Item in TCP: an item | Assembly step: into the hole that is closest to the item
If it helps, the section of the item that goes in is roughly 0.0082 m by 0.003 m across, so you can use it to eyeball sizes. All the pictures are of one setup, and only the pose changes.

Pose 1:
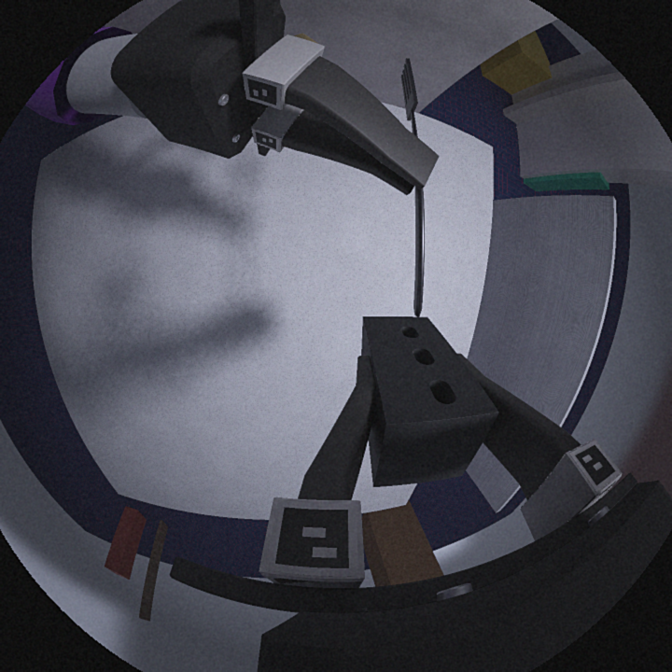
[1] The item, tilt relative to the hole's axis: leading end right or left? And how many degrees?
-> Right, 2.9°
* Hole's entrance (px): (409, 332)
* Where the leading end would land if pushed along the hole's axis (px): (414, 332)
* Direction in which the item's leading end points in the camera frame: [0.01, 0.96, 0.29]

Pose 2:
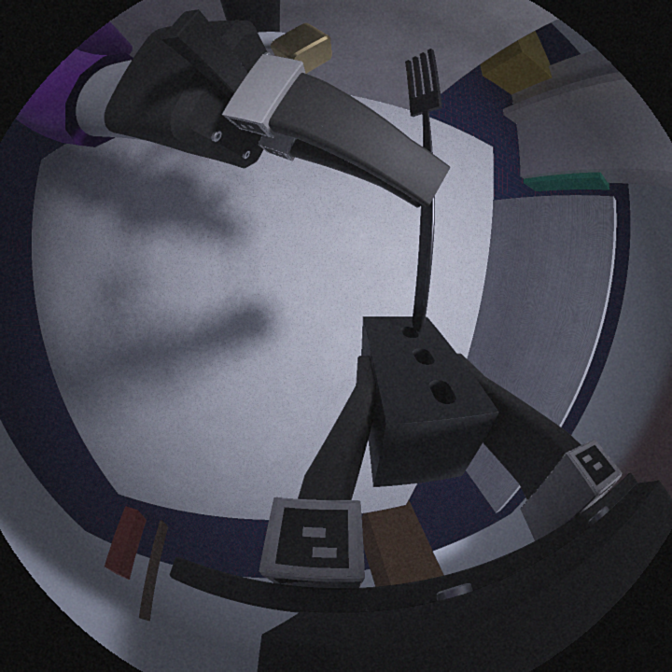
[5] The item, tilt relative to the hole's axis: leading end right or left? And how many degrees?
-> 0.0°
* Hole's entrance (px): (409, 332)
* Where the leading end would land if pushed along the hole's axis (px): (417, 330)
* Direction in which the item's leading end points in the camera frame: [0.01, 0.89, 0.45]

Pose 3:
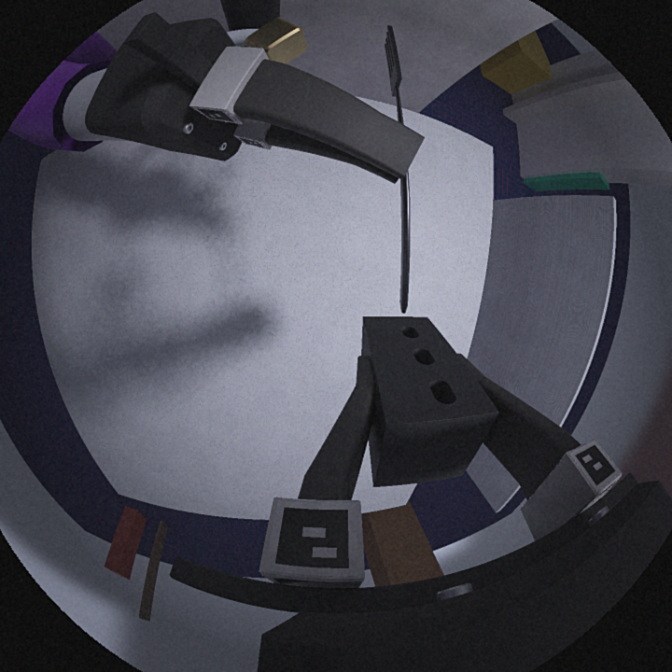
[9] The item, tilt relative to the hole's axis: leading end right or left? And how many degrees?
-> Right, 2.1°
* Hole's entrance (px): (409, 332)
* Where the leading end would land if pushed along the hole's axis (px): (400, 332)
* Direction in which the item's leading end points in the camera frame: [0.05, 0.89, 0.45]

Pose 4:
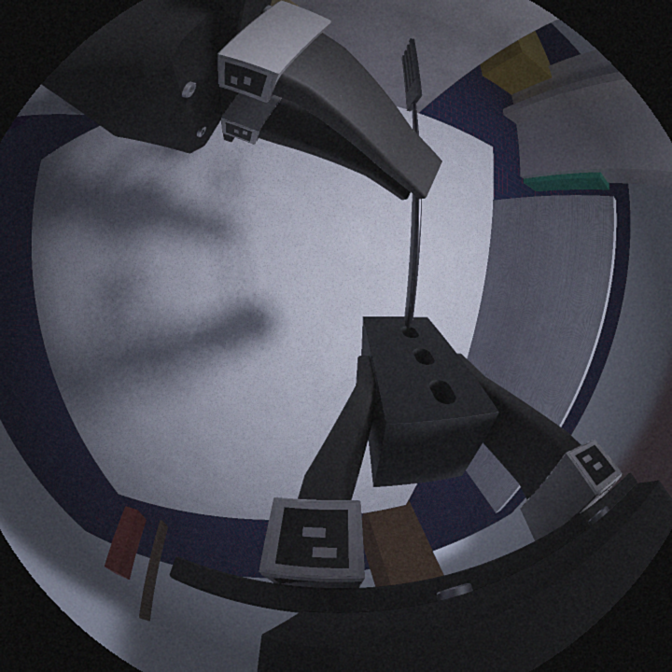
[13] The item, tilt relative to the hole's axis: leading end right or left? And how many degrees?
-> Left, 0.1°
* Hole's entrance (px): (409, 332)
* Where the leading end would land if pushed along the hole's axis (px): (407, 331)
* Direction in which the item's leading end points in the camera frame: [0.01, 0.89, 0.45]

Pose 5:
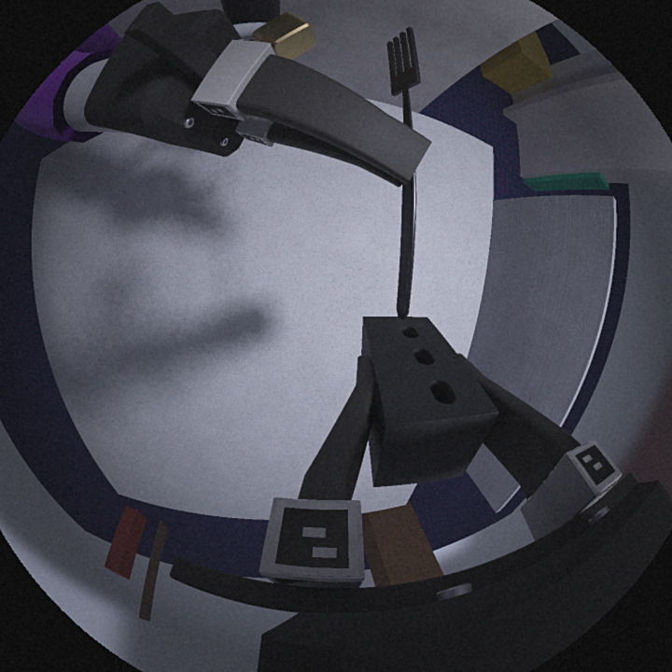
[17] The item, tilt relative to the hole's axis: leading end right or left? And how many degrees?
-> Left, 0.2°
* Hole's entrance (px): (409, 332)
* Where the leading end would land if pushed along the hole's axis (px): (399, 334)
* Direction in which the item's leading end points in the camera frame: [0.01, 0.89, 0.46]

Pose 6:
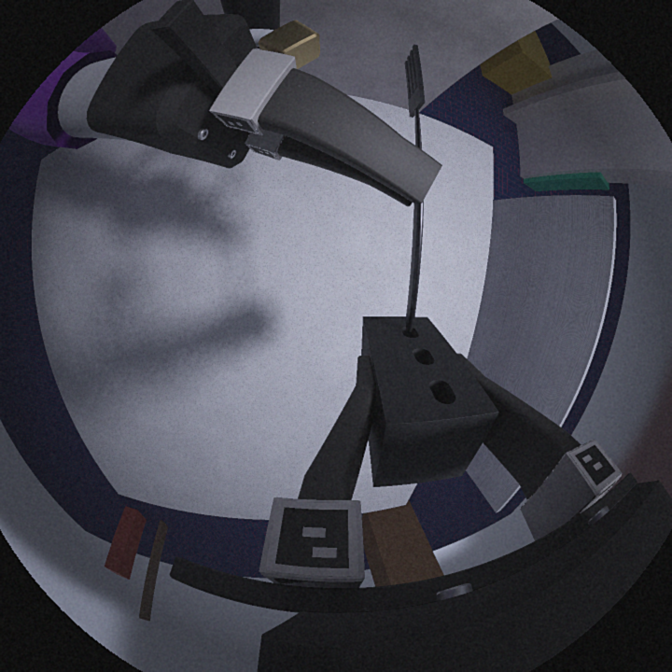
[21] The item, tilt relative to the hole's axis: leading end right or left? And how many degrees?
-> Left, 0.2°
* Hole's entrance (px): (409, 332)
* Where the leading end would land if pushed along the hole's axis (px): (408, 330)
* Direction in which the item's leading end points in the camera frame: [0.01, 0.89, 0.45]

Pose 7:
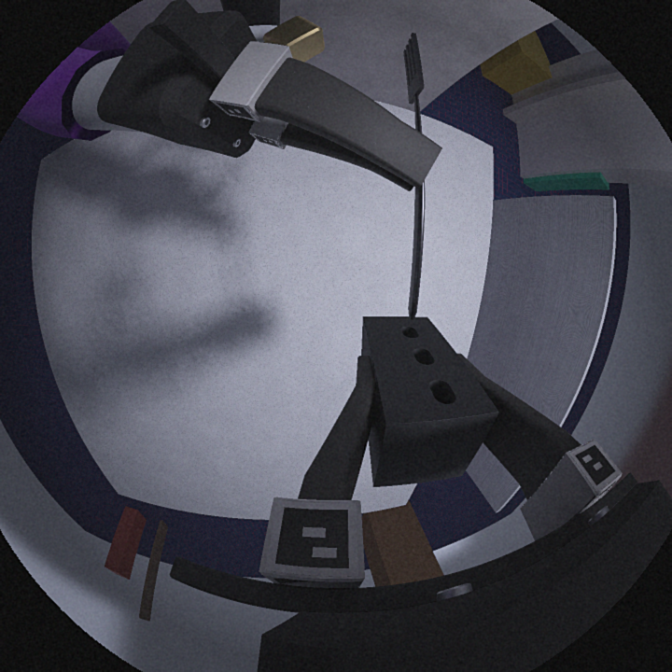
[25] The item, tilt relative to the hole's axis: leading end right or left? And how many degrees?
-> 0.0°
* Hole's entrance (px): (409, 332)
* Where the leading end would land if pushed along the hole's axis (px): (409, 332)
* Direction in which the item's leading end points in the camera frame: [0.01, 0.89, 0.45]
